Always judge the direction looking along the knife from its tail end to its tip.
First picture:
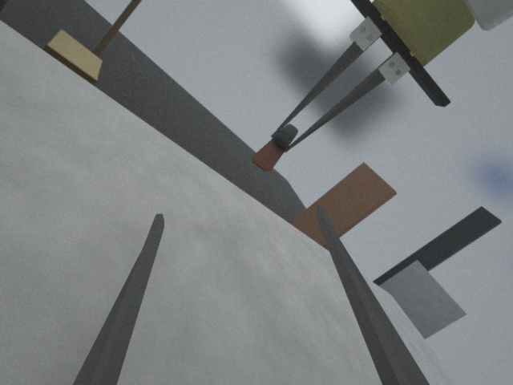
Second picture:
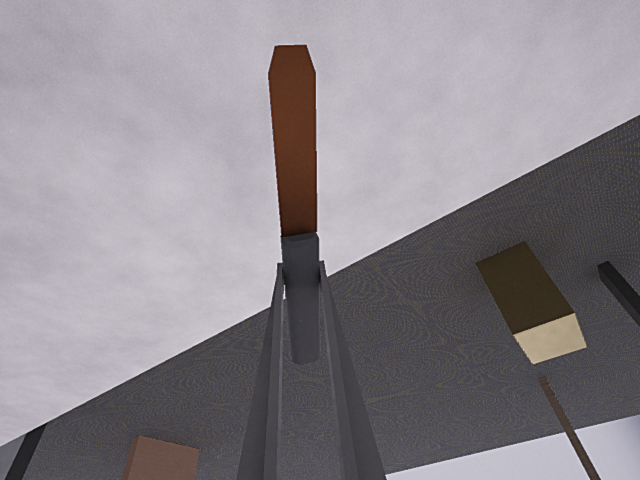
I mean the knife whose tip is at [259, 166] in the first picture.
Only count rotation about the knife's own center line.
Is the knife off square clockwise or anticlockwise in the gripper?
Clockwise
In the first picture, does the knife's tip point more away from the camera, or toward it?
Toward
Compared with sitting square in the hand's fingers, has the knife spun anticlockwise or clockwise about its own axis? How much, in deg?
12 degrees clockwise
